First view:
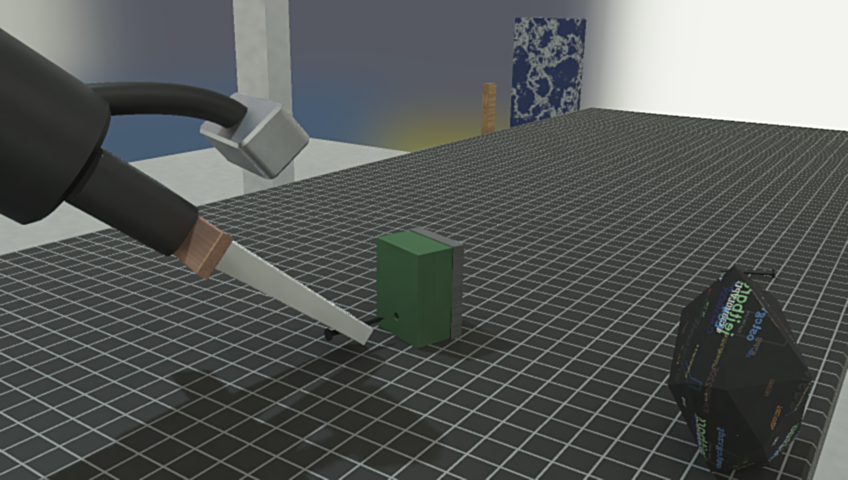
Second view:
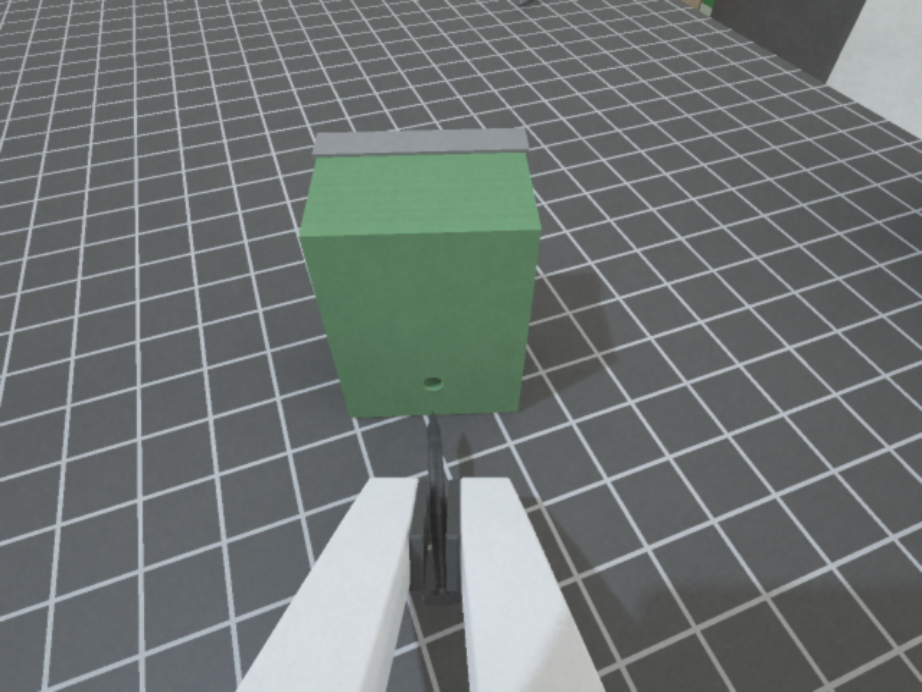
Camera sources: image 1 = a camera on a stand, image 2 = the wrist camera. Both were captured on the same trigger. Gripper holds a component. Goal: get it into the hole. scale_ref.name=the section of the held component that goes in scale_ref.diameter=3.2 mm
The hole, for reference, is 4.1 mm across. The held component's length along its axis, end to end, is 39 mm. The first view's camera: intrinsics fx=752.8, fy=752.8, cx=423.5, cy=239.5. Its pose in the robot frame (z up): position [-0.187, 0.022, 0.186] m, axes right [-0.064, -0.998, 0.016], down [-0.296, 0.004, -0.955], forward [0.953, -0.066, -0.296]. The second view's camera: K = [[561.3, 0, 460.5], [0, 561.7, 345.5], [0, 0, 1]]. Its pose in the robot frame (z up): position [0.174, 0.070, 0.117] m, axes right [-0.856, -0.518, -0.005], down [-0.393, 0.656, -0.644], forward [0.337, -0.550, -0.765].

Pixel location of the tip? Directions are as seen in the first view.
[384, 317]

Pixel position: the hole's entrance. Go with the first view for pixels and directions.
[396, 316]

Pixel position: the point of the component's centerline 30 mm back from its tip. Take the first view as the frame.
[340, 330]

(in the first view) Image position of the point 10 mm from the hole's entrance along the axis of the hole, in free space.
[382, 320]

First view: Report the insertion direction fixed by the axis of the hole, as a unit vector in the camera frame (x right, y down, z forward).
[0.80, -0.17, 0.58]

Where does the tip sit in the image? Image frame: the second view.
[432, 412]

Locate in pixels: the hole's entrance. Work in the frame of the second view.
[432, 384]

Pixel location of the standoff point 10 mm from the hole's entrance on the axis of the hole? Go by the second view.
[433, 421]

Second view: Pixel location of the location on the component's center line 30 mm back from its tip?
[440, 550]

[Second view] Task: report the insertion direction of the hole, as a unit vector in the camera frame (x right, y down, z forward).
[-0.04, -0.76, 0.64]

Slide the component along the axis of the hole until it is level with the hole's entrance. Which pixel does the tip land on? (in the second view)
[432, 381]

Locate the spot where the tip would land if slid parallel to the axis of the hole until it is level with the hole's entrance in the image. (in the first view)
[396, 314]

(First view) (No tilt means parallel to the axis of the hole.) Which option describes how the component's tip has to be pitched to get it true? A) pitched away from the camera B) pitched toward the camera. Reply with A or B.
B

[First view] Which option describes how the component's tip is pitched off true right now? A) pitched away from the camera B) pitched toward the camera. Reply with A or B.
A

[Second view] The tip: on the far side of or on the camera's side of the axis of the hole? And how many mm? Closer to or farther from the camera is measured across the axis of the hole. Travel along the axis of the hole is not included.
camera's side, 1.2 mm

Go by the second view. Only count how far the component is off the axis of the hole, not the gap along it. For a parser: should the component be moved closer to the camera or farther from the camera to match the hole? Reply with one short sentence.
It should be moved farther from the camera.
